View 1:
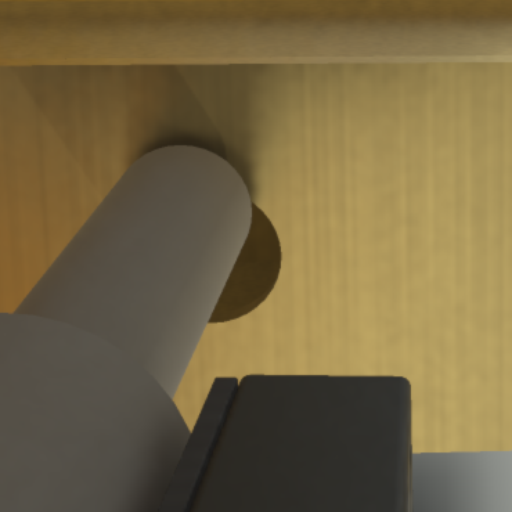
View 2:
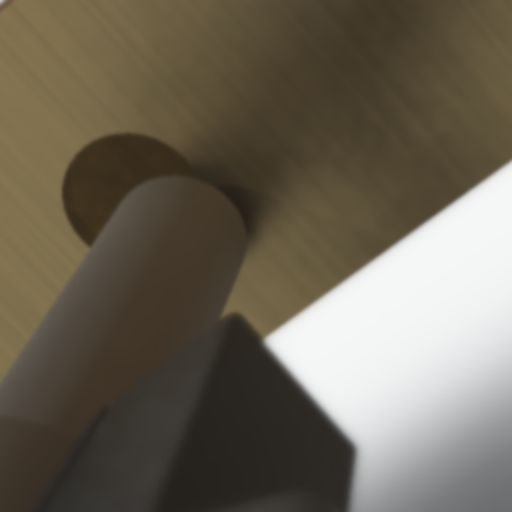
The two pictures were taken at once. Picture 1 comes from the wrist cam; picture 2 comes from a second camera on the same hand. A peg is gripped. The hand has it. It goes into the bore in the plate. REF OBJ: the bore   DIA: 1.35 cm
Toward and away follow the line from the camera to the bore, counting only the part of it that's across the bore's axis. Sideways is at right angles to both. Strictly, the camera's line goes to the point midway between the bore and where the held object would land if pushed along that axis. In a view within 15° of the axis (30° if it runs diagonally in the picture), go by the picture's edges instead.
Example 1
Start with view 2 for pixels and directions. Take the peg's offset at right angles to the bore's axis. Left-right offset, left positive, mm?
-4.7 mm

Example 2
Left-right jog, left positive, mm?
4.7 mm

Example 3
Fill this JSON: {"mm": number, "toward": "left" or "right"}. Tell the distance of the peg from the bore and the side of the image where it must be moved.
{"mm": 4.7, "toward": "left"}

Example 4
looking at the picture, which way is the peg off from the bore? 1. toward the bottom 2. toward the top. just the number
1

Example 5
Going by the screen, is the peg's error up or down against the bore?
The error is down on the screen.

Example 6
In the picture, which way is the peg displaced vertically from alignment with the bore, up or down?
Down

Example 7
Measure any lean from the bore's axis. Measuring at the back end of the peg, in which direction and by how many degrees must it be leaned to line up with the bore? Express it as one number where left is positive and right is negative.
+2°

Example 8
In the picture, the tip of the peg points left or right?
left
